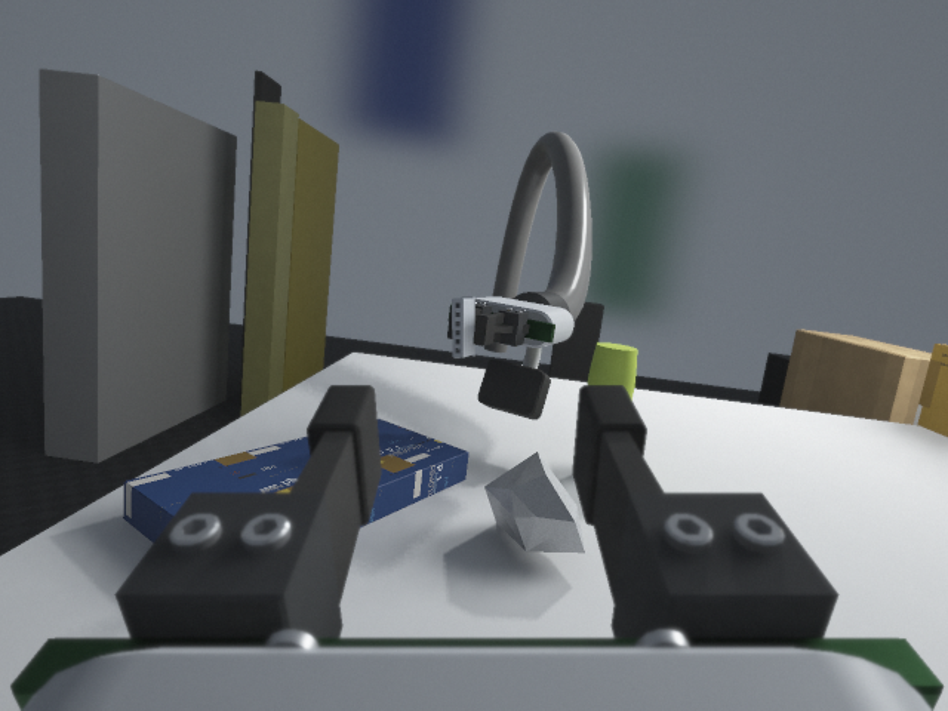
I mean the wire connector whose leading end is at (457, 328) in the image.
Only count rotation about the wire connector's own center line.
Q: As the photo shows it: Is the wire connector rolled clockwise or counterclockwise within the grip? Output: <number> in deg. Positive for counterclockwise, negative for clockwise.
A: 8.4
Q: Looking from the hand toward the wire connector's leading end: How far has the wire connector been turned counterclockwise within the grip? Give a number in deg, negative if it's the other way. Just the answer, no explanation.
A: -8.4
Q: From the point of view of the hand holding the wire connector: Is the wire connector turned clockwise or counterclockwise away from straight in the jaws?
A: clockwise
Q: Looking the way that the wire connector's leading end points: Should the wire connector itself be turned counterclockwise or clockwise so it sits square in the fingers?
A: counterclockwise
